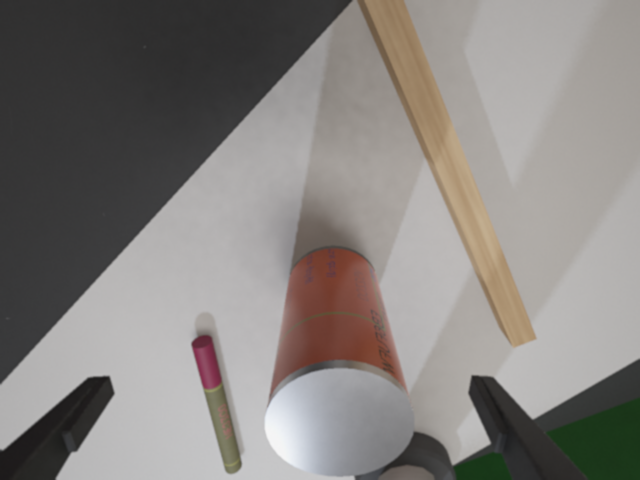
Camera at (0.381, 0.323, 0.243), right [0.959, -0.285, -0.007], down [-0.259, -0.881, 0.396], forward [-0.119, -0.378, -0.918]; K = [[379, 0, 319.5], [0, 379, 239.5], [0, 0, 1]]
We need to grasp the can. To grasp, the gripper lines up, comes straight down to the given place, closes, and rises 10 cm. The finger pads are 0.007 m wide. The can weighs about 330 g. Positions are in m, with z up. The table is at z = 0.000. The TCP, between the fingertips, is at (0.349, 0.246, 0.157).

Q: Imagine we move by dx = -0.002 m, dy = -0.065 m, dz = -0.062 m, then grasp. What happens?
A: It's held firmly, and lifts cleanly.

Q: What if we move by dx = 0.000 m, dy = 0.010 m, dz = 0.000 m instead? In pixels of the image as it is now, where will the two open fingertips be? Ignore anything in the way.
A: (96, 358) and (464, 358)
